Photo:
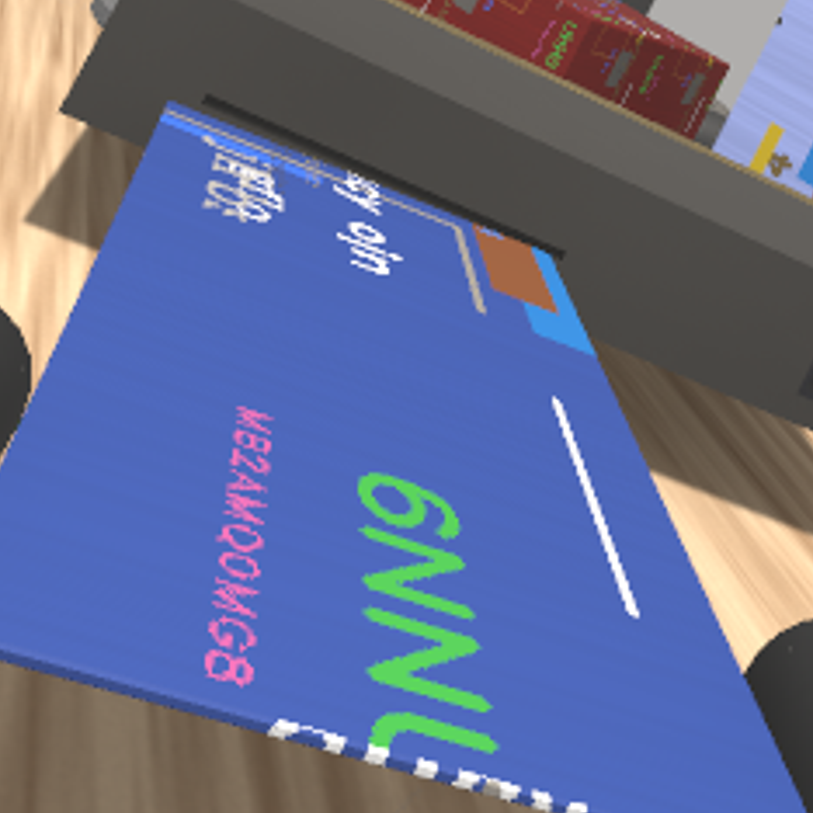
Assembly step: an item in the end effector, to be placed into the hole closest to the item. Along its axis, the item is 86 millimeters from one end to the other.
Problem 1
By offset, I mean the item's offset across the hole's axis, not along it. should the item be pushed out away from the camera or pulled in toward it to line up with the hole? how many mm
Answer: pushed out away from the camera, 3 mm

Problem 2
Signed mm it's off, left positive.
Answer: 3 mm

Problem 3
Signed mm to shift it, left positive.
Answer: -3 mm

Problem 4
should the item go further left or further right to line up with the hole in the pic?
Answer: further right
